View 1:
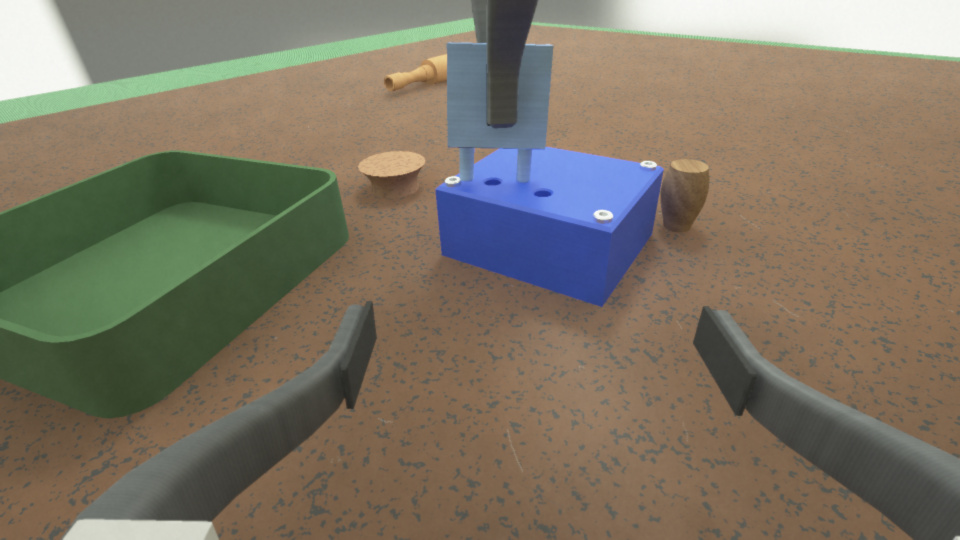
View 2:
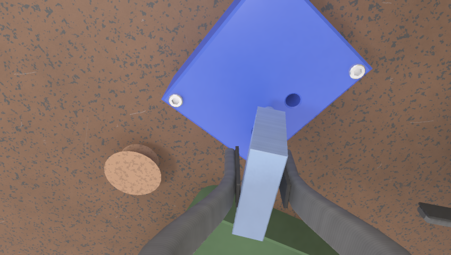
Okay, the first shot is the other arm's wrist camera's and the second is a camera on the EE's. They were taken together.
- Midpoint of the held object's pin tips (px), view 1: (494, 180)
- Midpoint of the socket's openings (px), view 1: (517, 186)
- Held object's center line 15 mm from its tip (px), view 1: (496, 144)
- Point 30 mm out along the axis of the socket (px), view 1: (517, 112)
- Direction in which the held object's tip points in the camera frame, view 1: [-0.02, 0.90, 0.43]
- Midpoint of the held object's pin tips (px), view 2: (263, 132)
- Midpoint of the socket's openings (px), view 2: (275, 117)
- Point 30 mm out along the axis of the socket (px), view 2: (285, 152)
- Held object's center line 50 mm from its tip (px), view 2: (257, 196)
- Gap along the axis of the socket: 1 mm
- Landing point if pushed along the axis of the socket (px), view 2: (263, 131)
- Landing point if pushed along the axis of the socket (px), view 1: (494, 183)
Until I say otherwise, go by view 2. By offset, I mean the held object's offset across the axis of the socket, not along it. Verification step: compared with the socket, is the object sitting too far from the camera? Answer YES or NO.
YES
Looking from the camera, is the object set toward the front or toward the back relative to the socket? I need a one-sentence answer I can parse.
It is set toward the back.
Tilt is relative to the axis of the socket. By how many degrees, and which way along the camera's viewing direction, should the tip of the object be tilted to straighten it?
6.5° toward the camera
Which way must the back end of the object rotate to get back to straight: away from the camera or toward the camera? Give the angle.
Away from the camera, 6.5°
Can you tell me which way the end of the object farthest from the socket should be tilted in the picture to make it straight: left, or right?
Right
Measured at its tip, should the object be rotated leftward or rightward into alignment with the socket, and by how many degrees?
Leftward, 6.5°
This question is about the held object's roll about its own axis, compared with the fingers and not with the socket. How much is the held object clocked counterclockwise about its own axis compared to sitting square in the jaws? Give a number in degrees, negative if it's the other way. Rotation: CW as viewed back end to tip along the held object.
-7.7
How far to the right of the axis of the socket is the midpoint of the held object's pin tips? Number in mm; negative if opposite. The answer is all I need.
-7
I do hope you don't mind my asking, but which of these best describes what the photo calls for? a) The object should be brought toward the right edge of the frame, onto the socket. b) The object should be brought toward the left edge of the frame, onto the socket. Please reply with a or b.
a
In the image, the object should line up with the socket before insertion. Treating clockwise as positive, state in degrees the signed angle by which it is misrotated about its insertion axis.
-32.6°
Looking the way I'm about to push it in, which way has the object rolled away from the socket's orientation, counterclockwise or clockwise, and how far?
Counterclockwise, 32.6°.
